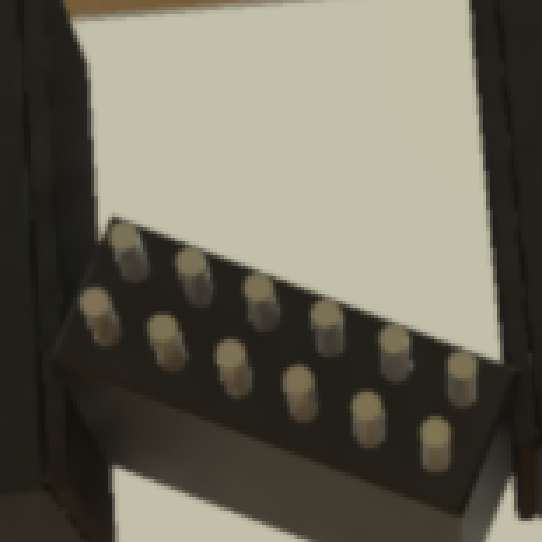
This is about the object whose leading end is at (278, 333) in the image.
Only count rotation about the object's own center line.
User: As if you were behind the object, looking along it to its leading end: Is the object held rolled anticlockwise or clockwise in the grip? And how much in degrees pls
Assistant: 26° anticlockwise
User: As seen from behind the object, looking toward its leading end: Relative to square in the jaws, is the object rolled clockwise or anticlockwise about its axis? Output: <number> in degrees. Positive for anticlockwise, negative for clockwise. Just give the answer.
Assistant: 26
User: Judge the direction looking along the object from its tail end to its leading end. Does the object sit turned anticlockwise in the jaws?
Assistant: Yes
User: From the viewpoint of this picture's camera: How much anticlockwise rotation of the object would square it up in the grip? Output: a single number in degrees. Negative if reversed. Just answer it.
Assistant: 26
